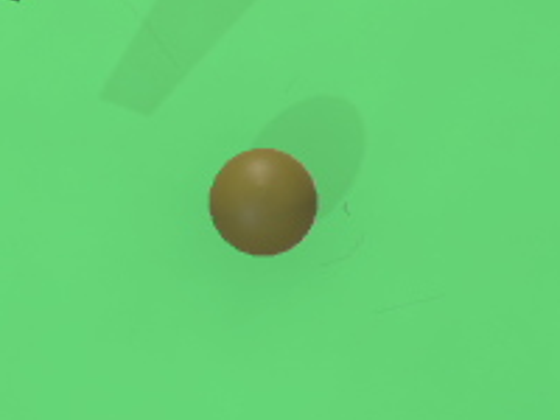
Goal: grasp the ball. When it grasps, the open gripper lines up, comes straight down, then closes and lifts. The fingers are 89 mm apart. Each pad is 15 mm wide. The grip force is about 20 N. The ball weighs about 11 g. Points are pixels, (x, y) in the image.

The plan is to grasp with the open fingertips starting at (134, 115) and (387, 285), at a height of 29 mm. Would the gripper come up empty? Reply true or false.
true
